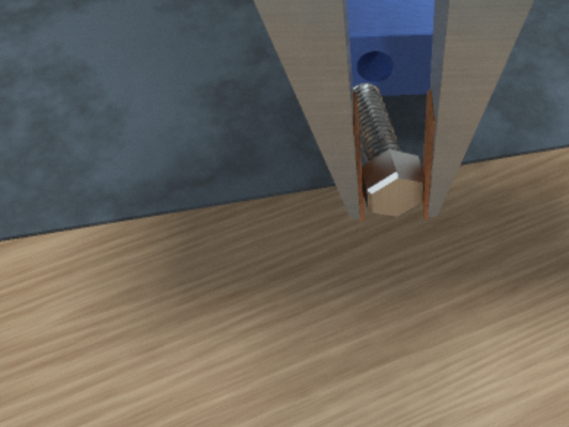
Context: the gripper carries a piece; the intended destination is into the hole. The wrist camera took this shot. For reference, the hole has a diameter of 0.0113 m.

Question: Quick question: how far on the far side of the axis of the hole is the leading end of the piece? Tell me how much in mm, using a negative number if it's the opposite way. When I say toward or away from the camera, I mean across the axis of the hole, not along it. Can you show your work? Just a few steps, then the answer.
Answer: Tip at [363, 96], hole at [375, 67]
Gap along the axis ≈ 14.8 mm
Pushed straight in, it lands at [361, 59]
Its miss has a component of 8.5 px to the near side
Scale that way ≈ 2.8 px/mm
Offset = 8.5 / 2.8 = 3.0 mm
Answer: -3.0

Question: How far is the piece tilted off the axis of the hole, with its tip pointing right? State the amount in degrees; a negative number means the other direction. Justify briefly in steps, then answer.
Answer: Tip at [363, 96]
30 mm back along its center line: [390, 176]
If it were straight, that would be at [368, 181]
The difference has a component of 22.4 px right
At about 3.76 px/mm, that's 22.4 / 3.76 = 6.0 mm
Its rear end leans asin(6.0 / 30) = 12° that way, so its tip points left
Answer: -12

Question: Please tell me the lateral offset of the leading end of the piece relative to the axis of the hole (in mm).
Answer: 5.0
